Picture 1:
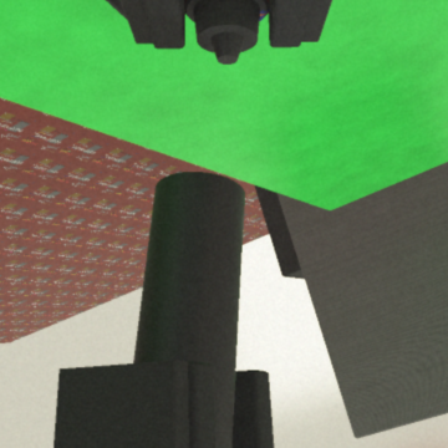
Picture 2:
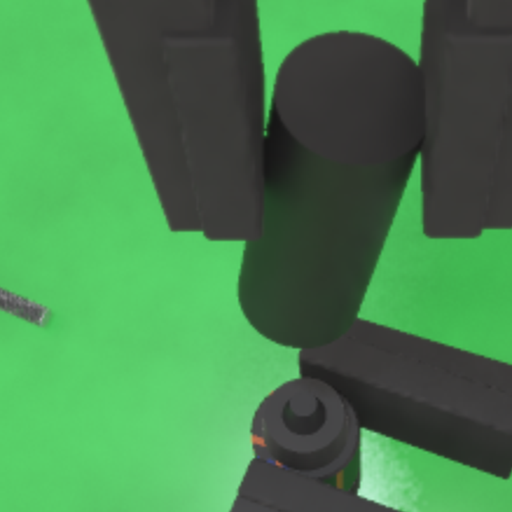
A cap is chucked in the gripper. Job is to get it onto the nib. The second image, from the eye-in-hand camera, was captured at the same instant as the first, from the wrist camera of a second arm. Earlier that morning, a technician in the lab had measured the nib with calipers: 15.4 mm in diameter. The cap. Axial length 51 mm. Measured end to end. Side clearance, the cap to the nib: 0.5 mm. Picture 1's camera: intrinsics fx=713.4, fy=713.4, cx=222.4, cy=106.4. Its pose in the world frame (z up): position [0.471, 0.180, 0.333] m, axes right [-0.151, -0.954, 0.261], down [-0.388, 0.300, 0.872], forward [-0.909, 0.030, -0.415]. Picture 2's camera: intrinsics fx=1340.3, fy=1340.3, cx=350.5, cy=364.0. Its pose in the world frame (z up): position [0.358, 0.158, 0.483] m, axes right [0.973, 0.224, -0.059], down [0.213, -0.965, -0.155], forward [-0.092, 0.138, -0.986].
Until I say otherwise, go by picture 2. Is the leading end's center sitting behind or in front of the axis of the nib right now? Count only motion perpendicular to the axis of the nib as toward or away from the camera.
behind

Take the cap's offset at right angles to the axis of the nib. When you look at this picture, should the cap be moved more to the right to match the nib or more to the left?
left

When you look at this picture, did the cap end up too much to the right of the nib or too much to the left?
right

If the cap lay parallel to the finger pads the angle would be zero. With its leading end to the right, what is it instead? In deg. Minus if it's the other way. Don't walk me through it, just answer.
-9.2

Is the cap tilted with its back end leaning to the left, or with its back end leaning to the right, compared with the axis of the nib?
right

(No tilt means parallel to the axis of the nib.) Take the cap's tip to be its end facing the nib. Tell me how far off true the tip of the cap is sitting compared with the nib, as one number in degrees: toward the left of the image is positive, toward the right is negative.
9.3°
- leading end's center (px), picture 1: [200, 191]
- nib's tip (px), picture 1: [227, 60]
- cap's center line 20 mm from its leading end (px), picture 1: [192, 284]
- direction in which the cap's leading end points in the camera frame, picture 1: [0.07, -0.85, 0.52]
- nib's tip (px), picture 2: [303, 403]
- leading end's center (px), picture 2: [299, 292]
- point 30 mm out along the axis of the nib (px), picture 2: [296, 329]
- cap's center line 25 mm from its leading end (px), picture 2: [322, 208]
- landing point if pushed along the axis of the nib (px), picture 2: [305, 369]
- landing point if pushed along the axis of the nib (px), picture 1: [201, 64]
